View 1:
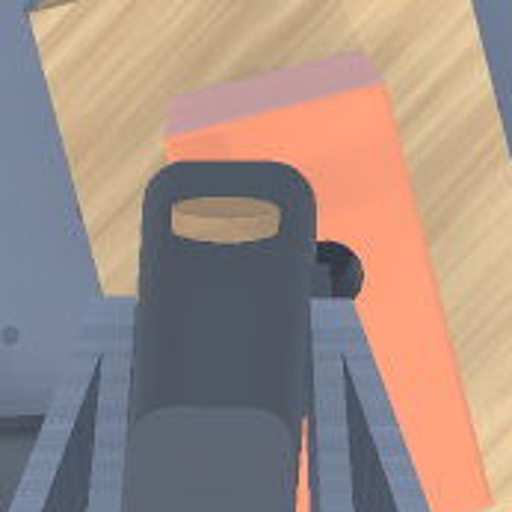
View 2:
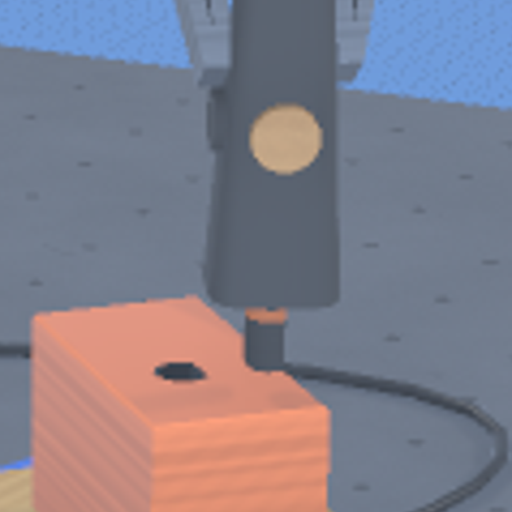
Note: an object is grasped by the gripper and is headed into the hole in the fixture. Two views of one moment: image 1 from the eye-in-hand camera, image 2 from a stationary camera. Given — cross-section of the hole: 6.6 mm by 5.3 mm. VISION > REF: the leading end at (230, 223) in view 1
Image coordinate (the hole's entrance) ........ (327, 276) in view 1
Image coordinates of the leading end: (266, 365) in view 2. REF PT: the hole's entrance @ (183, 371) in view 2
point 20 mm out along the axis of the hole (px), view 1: (342, 338)
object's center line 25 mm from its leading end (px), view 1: (225, 291)
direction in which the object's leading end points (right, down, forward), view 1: [0.02, -0.04, 1.00]
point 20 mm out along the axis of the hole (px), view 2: (185, 218)
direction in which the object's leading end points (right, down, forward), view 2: [0.04, 0.93, 0.36]
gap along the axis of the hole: 2.7 mm
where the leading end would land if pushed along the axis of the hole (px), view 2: (266, 386)
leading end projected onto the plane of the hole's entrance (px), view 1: (230, 216)

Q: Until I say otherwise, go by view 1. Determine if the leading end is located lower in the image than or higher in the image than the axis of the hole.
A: higher

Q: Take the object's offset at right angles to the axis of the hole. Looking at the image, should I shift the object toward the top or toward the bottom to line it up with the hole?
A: Shift it toward the bottom of the image.

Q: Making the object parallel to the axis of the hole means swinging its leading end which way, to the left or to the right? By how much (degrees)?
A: 1° left

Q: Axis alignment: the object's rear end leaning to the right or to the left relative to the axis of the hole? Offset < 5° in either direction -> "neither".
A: neither

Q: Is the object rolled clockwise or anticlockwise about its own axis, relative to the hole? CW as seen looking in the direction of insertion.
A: clockwise

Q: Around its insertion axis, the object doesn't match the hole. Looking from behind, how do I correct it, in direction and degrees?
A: Counter-clockwise by 15°

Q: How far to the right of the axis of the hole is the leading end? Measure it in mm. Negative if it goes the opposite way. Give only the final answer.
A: -9.3

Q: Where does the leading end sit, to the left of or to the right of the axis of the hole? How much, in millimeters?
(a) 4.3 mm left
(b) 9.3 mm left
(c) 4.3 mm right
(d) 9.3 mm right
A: b

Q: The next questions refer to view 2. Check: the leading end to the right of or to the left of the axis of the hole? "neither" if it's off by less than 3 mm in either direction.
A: right

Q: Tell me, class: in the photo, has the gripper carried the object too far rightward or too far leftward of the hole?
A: It has carried it too far rightward.
